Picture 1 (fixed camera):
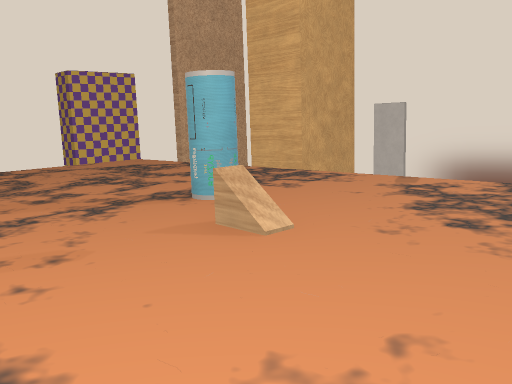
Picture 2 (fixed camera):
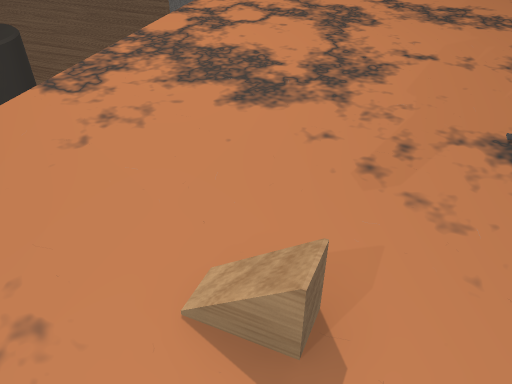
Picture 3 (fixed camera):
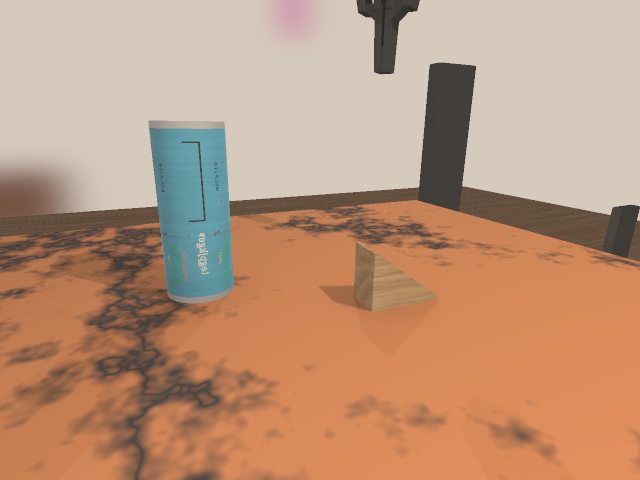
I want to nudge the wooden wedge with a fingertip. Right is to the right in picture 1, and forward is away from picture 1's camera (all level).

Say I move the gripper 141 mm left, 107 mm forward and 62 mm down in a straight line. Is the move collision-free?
No.
